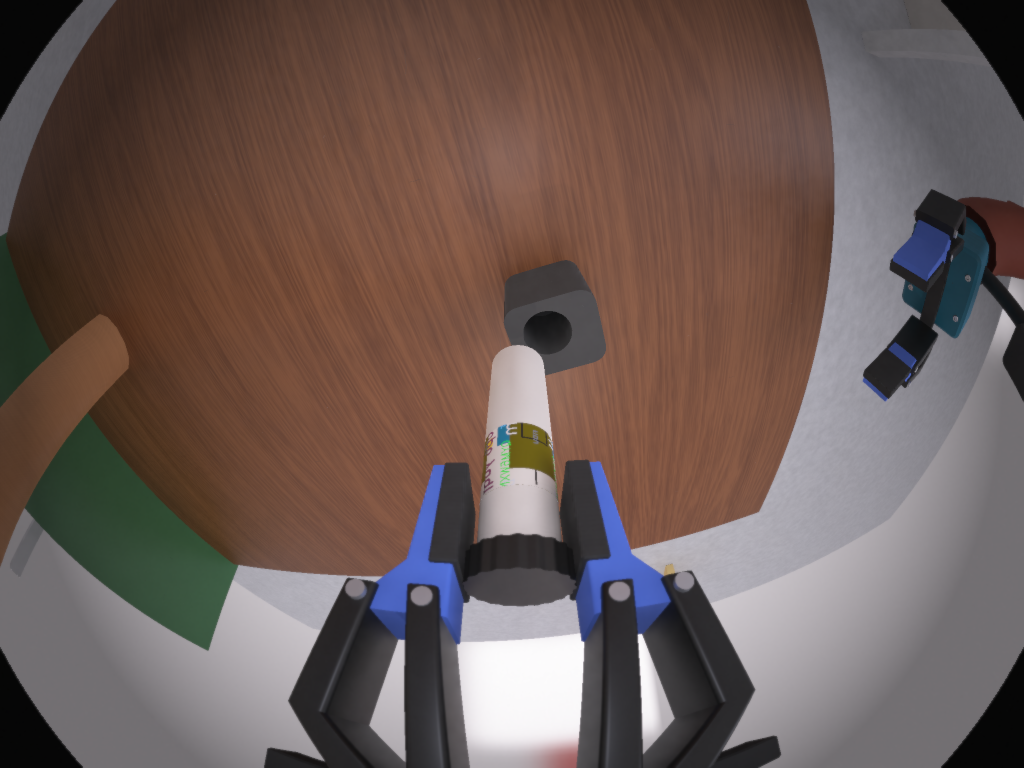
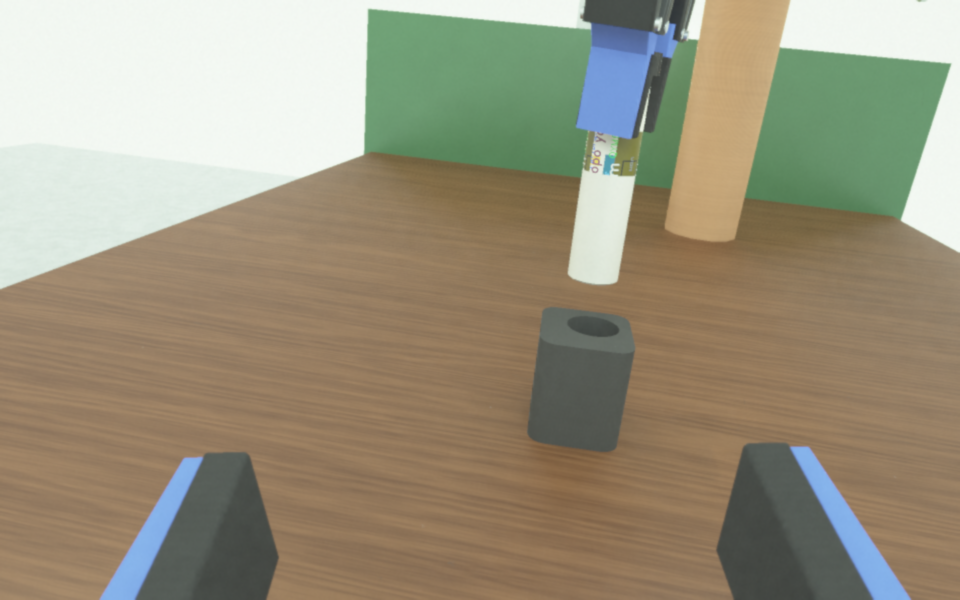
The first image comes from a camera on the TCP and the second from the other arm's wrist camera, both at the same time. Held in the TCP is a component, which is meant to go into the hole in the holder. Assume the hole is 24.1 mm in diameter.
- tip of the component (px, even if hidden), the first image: [517, 366]
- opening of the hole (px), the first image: [547, 333]
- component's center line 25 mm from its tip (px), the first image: [518, 401]
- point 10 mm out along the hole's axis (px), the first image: [549, 343]
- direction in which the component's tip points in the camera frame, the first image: [0.01, -0.59, 0.80]
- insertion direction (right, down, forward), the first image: [-0.01, -0.59, 0.81]
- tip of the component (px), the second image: [592, 278]
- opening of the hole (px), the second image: [593, 326]
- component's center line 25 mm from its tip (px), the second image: [600, 226]
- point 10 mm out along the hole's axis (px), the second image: [596, 305]
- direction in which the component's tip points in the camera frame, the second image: [-0.10, 0.94, 0.34]
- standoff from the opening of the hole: 17.6 mm
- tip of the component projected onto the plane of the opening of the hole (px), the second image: [586, 312]
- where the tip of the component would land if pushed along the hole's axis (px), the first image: [517, 346]

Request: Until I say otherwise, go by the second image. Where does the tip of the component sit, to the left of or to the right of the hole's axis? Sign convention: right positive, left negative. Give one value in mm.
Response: -3.9

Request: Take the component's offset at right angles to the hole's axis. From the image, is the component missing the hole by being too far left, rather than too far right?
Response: Yes

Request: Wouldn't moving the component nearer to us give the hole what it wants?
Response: Yes

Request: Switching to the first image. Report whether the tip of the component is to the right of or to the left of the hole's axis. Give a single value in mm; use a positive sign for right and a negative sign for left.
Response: -15.7

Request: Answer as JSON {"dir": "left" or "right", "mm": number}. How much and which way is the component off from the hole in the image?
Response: {"dir": "left", "mm": 15.7}

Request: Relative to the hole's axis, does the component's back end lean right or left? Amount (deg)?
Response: 1 degree left
